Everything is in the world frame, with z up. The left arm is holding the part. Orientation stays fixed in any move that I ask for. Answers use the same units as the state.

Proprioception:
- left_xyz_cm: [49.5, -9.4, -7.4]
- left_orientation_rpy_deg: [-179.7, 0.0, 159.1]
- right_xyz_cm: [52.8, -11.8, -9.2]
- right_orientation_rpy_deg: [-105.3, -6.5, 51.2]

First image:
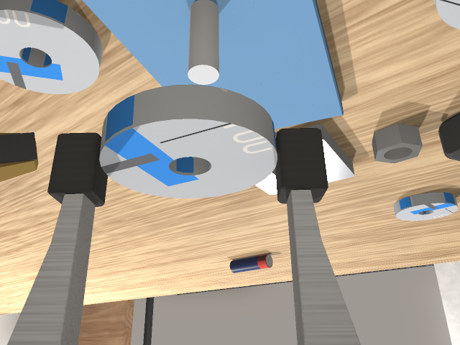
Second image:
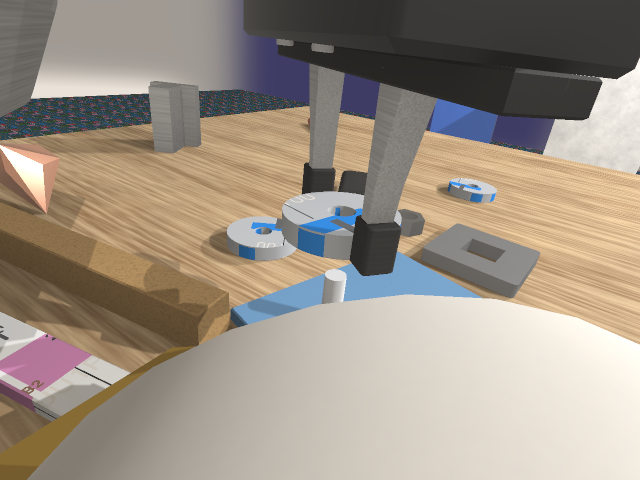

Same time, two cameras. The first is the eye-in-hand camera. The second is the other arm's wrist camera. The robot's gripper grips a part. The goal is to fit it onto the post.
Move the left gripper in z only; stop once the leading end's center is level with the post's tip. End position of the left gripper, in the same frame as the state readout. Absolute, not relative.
[49.5, -9.4, -9.3]

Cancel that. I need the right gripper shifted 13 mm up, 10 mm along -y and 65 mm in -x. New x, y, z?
[46.3, -12.8, -7.9]
